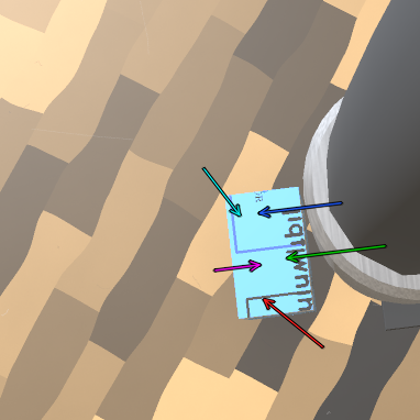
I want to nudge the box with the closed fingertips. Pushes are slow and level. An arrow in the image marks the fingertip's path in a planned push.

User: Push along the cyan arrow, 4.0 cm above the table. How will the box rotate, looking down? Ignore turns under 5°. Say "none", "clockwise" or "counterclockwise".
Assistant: none
